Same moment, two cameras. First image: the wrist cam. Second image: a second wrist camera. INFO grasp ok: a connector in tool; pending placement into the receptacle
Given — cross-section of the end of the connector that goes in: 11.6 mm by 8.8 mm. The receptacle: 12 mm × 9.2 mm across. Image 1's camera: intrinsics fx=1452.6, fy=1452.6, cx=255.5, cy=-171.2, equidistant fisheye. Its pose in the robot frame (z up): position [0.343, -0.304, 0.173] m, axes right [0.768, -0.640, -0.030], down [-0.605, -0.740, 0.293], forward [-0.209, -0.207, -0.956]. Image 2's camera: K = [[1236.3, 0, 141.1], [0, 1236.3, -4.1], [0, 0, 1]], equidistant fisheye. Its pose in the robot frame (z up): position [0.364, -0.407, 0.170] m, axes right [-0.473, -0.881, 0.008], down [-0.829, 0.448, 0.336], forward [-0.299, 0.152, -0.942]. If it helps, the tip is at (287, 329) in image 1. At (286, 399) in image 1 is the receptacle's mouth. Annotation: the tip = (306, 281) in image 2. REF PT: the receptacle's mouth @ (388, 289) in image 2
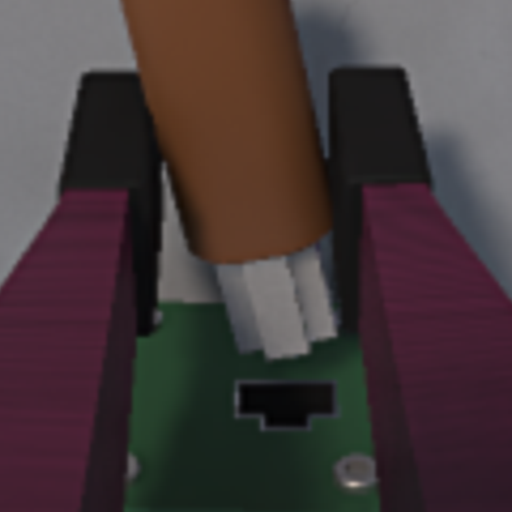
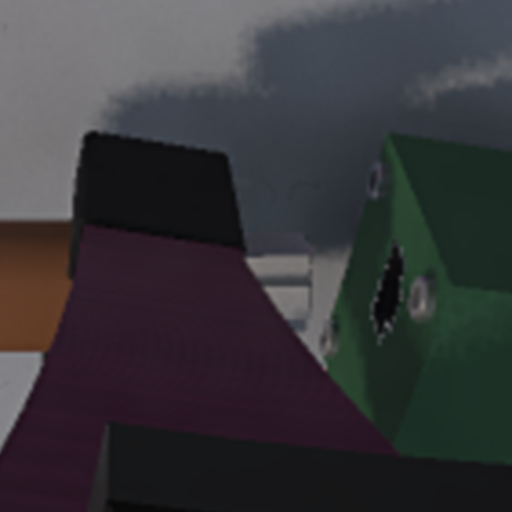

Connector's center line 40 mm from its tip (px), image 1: (214, 37)
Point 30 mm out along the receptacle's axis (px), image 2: (170, 258)
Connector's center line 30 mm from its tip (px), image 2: (79, 286)
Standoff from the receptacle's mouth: 11.7 mm
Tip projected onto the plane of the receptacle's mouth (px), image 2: (389, 292)
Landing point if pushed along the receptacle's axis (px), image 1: (287, 404)
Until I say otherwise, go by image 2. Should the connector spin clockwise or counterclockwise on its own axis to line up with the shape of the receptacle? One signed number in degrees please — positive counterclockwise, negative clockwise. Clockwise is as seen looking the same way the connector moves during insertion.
-2.6
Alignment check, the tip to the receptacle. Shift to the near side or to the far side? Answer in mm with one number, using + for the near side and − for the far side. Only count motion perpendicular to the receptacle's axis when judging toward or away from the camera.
-0.9
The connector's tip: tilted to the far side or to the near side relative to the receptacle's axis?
Near side
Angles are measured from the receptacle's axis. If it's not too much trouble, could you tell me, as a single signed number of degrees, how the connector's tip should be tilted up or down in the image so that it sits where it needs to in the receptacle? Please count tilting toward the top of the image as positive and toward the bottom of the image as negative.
-9.8°
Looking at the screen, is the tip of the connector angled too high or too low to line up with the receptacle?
Too high
